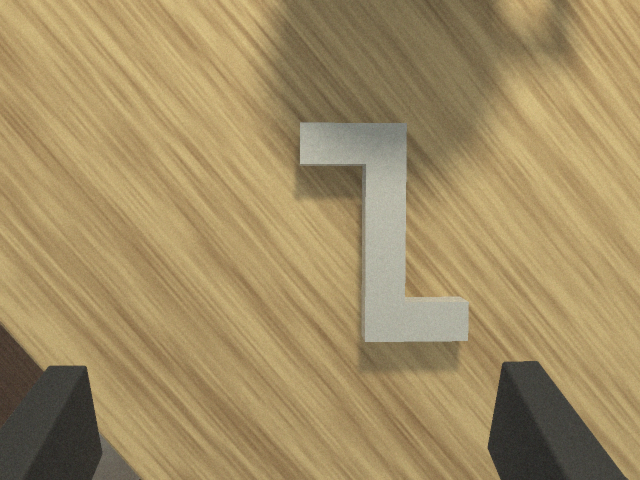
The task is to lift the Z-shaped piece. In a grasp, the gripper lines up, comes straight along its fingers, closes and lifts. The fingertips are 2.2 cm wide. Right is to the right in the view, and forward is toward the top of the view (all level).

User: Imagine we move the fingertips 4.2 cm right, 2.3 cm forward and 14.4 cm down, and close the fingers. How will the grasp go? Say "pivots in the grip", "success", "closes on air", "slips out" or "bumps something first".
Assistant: success
